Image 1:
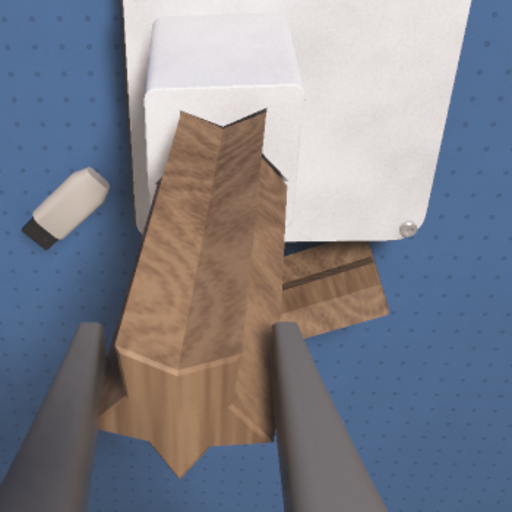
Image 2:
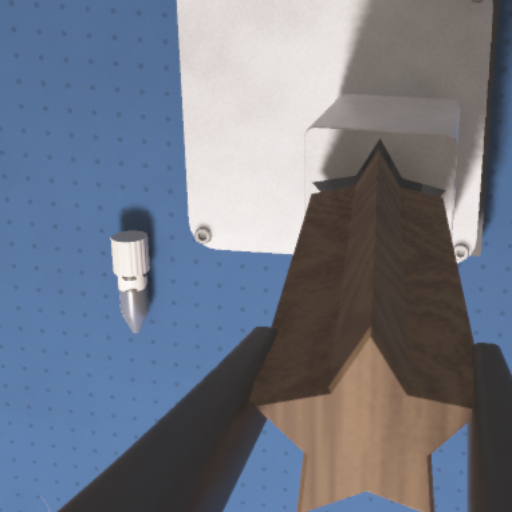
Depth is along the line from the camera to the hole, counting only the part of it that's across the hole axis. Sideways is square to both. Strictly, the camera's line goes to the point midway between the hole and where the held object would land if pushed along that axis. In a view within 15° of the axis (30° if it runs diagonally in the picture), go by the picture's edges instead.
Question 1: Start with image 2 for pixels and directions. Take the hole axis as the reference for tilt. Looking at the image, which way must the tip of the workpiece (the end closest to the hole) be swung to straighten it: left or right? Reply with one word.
right
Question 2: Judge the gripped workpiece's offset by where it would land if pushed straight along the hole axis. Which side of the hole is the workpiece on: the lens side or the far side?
the far side
